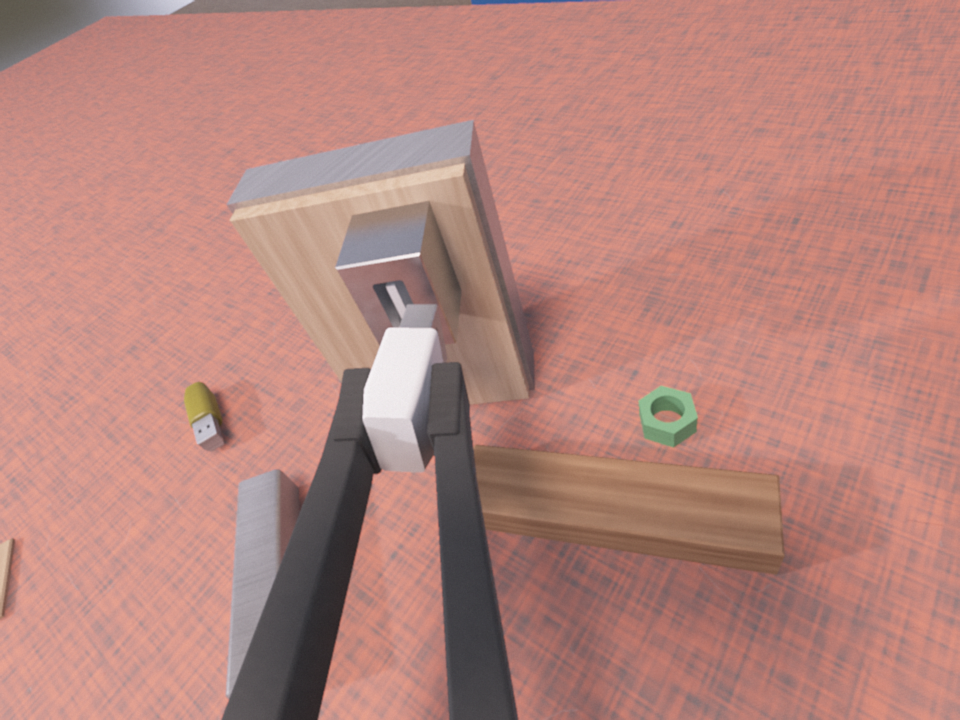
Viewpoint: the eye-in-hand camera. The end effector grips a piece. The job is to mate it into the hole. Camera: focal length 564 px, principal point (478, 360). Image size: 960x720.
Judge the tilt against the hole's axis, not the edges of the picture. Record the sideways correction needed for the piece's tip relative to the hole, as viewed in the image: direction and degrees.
Left, 6°
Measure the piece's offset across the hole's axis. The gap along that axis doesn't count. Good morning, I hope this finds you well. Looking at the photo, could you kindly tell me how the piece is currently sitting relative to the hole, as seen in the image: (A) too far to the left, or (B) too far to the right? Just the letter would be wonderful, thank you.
B
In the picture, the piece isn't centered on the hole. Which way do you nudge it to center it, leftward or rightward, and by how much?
Leftward, 7.6 mm
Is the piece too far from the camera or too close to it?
Too close to the camera, by 3.1 mm.
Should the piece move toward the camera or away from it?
away
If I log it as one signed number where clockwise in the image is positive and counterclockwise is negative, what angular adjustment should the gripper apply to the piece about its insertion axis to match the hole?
-8°
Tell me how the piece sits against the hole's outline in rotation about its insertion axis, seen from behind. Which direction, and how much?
Clockwise, 8 degrees
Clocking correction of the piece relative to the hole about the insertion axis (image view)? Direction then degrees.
CCW 8 deg
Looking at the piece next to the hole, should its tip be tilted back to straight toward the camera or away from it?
Its tip should be tilted back toward the camera.
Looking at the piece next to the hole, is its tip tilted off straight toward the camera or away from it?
Its tip is tilted off away from the camera.
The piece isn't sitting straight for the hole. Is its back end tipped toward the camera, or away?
Toward
